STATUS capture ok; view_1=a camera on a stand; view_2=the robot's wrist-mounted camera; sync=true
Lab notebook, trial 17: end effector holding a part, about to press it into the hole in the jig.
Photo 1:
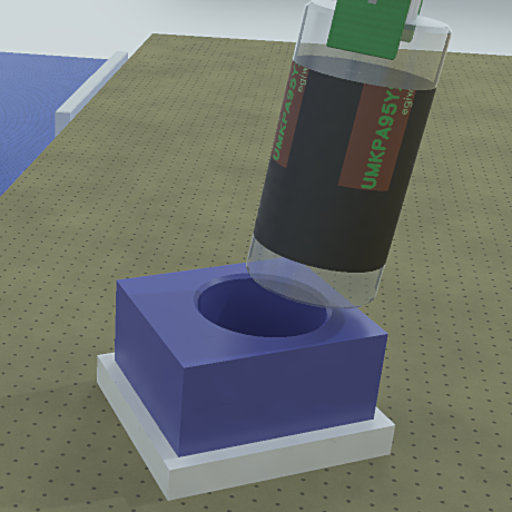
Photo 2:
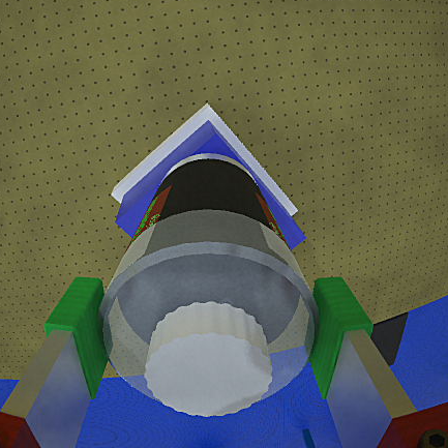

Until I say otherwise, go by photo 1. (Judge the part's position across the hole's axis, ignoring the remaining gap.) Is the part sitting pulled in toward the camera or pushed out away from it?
Pulled in toward the camera, 3 mm.

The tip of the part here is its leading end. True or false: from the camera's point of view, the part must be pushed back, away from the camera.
True

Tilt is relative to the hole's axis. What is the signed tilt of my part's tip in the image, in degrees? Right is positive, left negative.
-7°

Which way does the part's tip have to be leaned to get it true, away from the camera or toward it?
Away

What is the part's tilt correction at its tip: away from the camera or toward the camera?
The tip needs 5° away from the camera.

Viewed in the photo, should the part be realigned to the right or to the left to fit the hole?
Left
